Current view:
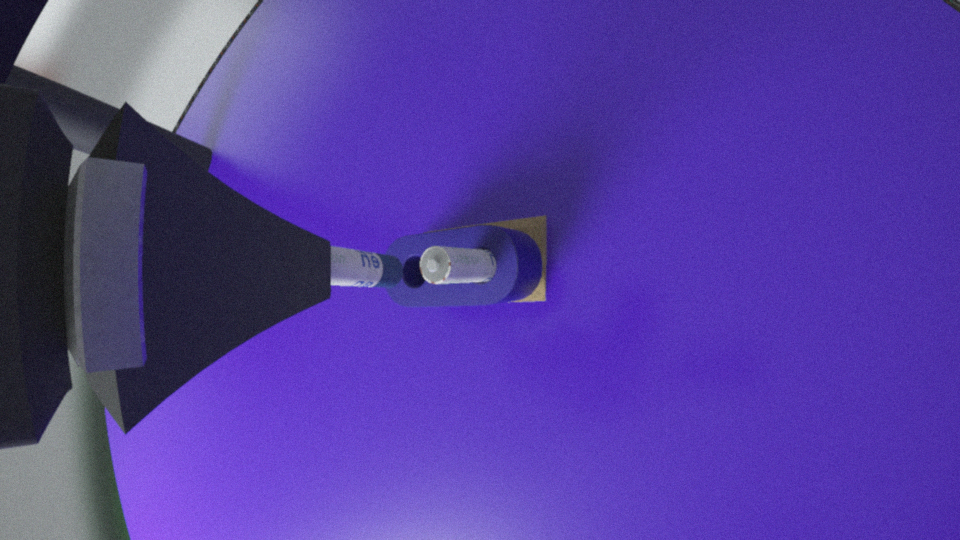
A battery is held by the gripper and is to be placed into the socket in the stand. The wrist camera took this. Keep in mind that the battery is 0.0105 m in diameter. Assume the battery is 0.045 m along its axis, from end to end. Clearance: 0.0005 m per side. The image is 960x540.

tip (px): x=390, y=271
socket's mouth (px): x=414, y=271
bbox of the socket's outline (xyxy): [402, 255, 426, 287]
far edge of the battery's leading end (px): x=378, y=271
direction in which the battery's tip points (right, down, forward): [0.43, 0.07, 0.90]
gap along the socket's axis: 18 mm
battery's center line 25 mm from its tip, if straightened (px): x=331, y=271
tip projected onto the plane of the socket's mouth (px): x=423, y=271

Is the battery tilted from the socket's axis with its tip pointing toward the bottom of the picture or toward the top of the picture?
down

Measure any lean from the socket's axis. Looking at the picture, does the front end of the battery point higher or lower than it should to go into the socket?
lower

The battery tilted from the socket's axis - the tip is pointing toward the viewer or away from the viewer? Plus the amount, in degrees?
away, 4.2°

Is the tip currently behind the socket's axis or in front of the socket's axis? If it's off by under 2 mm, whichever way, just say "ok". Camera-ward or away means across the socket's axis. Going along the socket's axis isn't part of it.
in front

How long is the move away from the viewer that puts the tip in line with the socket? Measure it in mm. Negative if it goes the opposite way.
+4
